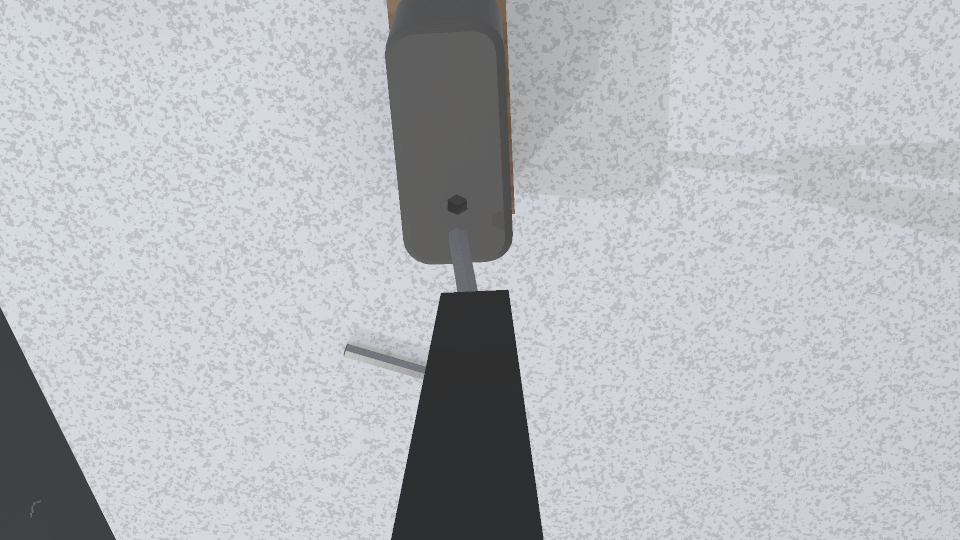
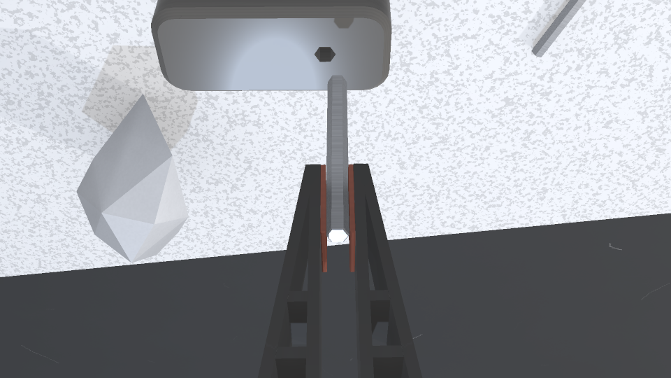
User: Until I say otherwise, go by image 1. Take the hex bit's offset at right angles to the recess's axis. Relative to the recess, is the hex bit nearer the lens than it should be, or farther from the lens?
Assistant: Farther
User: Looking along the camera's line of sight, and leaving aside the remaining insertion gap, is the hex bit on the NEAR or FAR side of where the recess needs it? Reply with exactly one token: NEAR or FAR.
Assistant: FAR
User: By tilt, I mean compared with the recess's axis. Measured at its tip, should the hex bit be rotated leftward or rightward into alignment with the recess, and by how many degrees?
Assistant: Rightward, 5.0°
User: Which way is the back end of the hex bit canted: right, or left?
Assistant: It's canted right.
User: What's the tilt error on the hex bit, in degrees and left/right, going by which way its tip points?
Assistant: 5.0° left
